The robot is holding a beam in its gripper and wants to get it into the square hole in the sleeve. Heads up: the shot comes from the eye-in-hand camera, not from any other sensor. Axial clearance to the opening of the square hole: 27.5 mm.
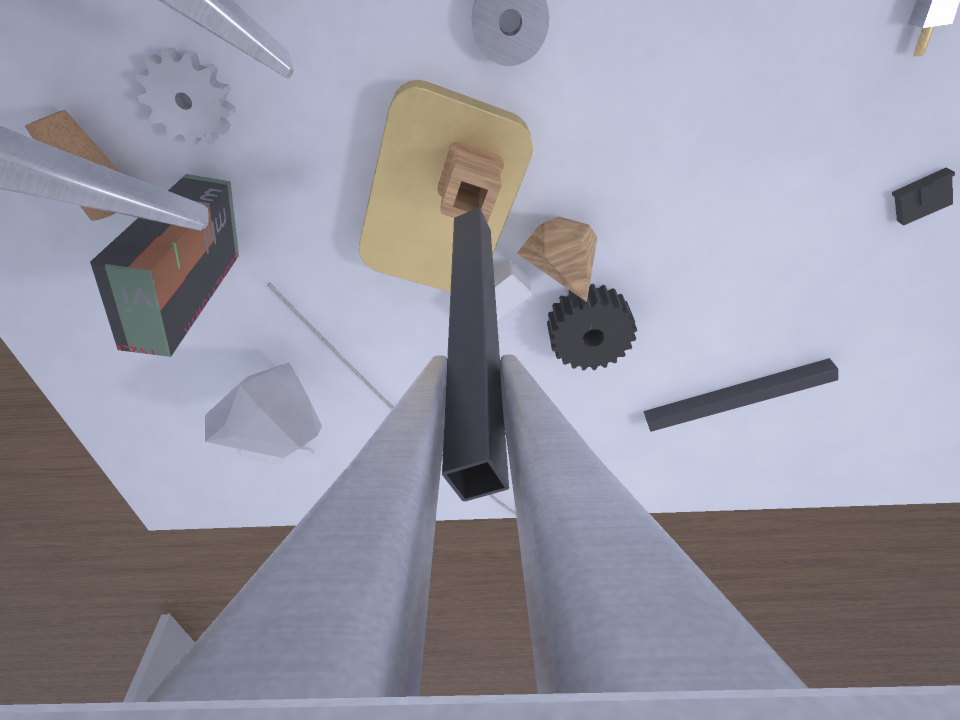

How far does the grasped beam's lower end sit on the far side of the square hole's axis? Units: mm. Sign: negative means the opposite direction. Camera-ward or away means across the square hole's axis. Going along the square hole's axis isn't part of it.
-2.0
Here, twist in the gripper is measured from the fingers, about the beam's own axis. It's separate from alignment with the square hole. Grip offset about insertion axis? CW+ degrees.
-24°
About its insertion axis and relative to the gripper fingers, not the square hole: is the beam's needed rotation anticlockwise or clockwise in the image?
clockwise
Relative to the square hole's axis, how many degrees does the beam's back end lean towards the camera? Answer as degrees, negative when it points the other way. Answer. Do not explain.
0
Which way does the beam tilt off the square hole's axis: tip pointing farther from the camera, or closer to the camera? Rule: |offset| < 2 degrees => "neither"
neither
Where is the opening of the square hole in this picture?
(470,198)
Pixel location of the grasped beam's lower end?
(472,225)
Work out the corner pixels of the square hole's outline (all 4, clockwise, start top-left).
(461,180), (488,189), (479,215), (452,206)
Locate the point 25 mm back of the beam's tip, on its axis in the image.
(472,261)
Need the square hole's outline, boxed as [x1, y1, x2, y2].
[452, 180, 488, 215]
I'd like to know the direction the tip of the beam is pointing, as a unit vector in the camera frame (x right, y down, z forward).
[-0.02, -0.64, 0.77]
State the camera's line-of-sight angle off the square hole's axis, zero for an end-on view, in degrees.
23
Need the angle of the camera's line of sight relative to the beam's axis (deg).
26
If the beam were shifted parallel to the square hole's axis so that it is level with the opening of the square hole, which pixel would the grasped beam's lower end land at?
(472,193)
